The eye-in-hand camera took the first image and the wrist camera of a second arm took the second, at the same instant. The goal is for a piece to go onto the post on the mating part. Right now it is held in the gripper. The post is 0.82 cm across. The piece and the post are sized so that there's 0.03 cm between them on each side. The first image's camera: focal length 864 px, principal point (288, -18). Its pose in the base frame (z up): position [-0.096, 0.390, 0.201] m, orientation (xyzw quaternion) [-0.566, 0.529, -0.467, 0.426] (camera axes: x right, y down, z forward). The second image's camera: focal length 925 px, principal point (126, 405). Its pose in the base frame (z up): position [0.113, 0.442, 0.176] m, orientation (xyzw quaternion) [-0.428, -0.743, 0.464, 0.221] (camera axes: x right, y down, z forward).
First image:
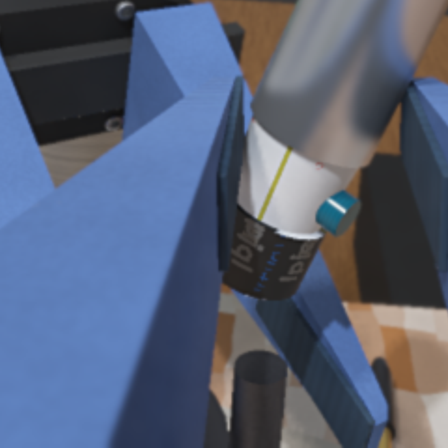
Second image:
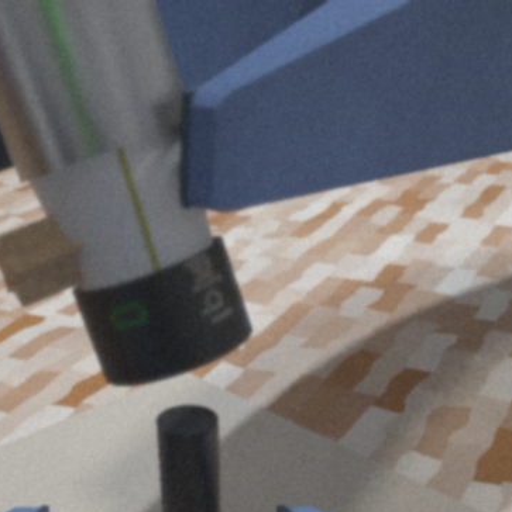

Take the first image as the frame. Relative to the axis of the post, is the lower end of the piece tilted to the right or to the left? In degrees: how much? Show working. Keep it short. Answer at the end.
Lower end at (246, 262)
30 mm back along its center line: (325, 98)
If it were straight, that would be at (259, 81)
The difference has a component of 67.0 px to the right
At about 6.62 px/mm, that's 67.0 / 6.62 = 10.1 mm
Its upper end leans asin(10.1 / 30) = 20° that way, so its lower end points to the left
So: Left, 20°
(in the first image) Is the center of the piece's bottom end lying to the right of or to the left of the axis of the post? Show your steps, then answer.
Lower end at (246, 262), post at (260, 366)
Gap along the axis ≈ 13.0 mm
Pushed straight on, it lands at (240, 336)
Its miss has a component of 22.4 px to the left
Scale that way ≈ 6.38 px/mm
Offset = 22.4 / 6.38 = 3.5 mm
So: Left
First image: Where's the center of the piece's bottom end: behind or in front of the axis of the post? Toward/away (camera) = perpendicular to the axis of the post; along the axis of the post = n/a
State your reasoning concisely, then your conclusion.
The first image: lower end at (246, 262), post at (260, 366)
The second image: lower end at (179, 355), post at (187, 419)
Let g be the gap along the axis, d the offset away from the first image's camera, and s the offset to the right in the first image
s ≈ -3.5 mm
In the first image it looks 14.8 mm out along the axis: 0.81 g + 0.58 d + 0.01 s = 14.8
In the second image it looks 7.5 mm out along the axis: 0.87 g - 0.42 d + 0.25 s = 7.5
Solving: g = 13.1 mm, d = 7.2 mm
So: Behind
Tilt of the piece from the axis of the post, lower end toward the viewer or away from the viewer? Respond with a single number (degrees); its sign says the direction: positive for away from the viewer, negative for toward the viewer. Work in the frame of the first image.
1
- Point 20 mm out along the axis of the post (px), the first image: (270, 246)
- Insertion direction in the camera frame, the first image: [-0.08, 0.98, 0.20]
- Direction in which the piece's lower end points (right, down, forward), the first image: [-0.41, 0.89, 0.20]
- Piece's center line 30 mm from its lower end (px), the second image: (89, 102)
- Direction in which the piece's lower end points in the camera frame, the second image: [0.34, 0.90, 0.26]
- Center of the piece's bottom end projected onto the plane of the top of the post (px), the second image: (183, 450)
